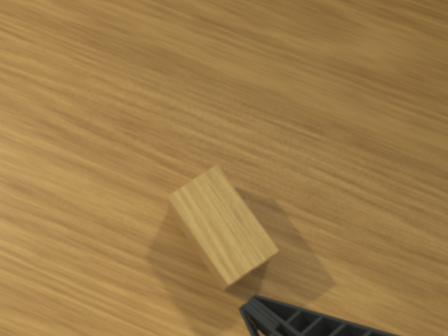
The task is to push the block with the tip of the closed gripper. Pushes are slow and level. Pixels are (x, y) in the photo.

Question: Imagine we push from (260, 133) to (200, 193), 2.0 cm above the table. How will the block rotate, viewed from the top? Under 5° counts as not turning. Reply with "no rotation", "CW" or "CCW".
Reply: CCW
